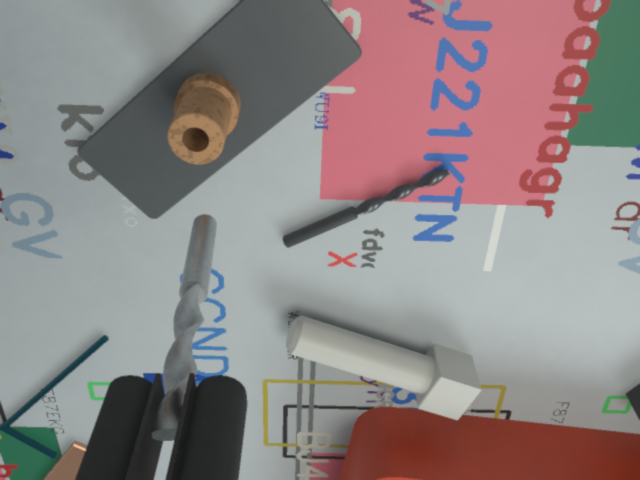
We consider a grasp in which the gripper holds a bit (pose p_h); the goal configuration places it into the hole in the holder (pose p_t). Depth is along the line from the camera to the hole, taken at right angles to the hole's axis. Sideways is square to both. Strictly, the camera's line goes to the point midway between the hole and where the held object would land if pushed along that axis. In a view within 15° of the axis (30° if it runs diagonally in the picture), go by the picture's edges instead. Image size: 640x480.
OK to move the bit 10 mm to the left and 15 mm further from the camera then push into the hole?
No. That move goes the wrong way. Swing the bit's tail end 2.3 deg to the left and 5.9 deg further from the camera, pivoting on its leading end. Move the bit 10 mm to the left and 15 mm nearer to the camera. Then guide it straight in.
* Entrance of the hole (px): [195, 139]
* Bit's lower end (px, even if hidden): [205, 223]
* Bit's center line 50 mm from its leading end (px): [187, 329]
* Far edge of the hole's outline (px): [192, 151]
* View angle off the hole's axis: 27.0 deg
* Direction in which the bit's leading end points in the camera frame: [-0.07, -0.48, 0.87]
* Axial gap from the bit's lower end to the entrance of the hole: 18 mm
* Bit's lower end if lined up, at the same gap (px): [185, 168]
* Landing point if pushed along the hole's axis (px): [213, 192]
